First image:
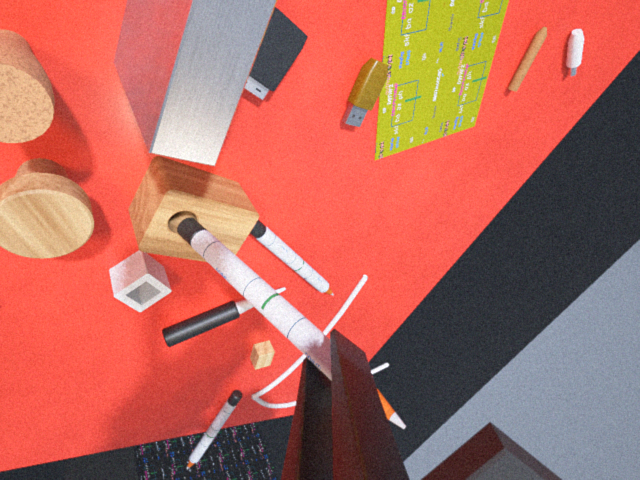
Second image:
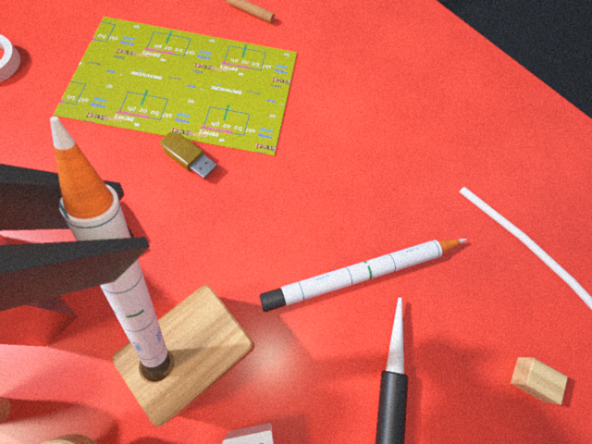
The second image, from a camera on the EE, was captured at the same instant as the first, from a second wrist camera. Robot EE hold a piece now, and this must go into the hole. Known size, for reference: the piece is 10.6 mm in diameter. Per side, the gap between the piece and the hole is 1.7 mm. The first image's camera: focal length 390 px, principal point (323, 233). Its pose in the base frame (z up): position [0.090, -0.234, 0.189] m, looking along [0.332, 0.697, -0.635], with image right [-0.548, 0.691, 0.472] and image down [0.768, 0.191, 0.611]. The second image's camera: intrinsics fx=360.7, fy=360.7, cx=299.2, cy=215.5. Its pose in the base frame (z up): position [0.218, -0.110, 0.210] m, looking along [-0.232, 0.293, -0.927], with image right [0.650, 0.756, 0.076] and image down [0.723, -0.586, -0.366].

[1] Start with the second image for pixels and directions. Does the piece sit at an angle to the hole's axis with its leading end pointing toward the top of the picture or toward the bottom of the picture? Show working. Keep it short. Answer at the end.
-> Leading end at (157, 363)
50 mm back along its center line: (138, 318)
If it were straight, that would be at (111, 365)
The difference has a component of 46.7 px toward the top of the picture
At about 3.3 px/mm, that's 46.7 / 3.3 = 14.2 mm
Its tail end leans asin(14.2 / 50) = 16° that way, so its leading end points toward the bottom of the picture
Final answer: Down
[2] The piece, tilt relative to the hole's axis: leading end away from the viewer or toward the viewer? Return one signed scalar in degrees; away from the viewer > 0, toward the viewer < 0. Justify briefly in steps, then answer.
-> Leading end at (157, 363)
50 mm back along its center line: (138, 318)
If it were straight, that would be at (111, 365)
The difference has a component of 18.7 px toward the viewer
At about 3.22 px/mm, that's 18.7 / 3.22 = 5.8 mm
Its tail end leans asin(5.8 / 50) = 7° that way, so its leading end points away from the viewer
Final answer: 7
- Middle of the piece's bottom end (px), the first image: (185, 225)
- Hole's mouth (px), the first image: (183, 223)
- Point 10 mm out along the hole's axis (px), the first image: (188, 236)
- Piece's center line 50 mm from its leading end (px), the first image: (250, 285)
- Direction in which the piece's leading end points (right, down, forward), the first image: [-0.72, -0.52, 0.47]
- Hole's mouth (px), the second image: (156, 364)
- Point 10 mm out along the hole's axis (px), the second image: (149, 365)
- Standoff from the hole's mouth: 1.5 mm
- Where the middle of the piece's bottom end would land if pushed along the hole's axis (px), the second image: (158, 363)
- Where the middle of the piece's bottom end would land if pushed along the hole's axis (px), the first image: (185, 223)
